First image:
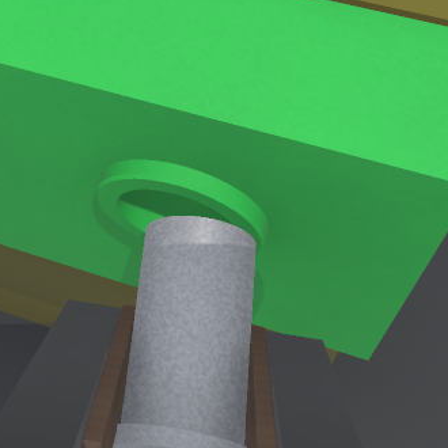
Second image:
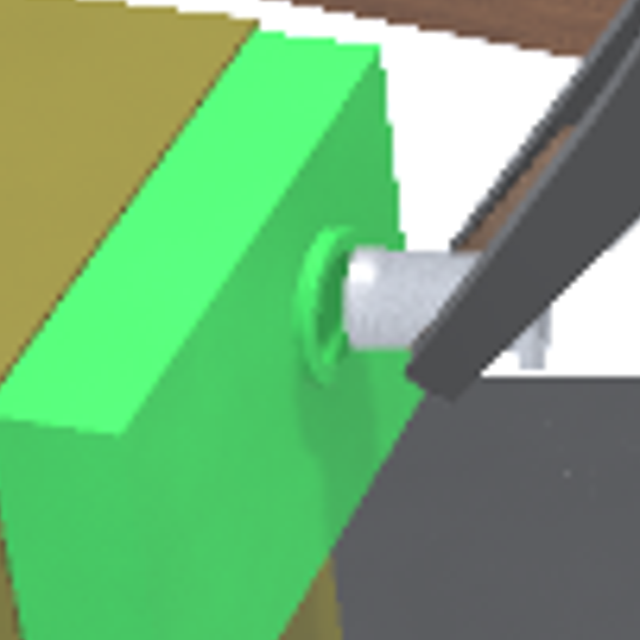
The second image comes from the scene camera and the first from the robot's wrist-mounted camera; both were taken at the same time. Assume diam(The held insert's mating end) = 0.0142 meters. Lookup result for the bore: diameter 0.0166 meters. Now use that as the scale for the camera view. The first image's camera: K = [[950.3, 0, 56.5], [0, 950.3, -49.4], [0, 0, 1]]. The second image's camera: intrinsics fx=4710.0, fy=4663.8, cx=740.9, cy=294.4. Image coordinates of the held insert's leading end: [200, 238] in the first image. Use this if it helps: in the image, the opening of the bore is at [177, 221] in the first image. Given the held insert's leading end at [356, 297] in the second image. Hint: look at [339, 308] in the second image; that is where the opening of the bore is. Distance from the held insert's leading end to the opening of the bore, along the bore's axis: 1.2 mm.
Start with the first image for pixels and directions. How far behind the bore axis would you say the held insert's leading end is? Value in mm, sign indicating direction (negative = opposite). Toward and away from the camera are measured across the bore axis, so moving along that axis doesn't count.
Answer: 0.0
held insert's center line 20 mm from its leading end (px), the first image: [184, 403]
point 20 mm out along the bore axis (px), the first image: [134, 375]
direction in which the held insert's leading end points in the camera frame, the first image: [0.18, -0.79, 0.59]
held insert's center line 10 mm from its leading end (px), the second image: [425, 300]
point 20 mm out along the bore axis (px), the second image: [472, 327]
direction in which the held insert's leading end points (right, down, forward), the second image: [-0.99, -0.05, 0.14]
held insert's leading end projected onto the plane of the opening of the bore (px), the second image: [348, 296]
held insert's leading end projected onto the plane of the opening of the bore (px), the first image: [202, 229]
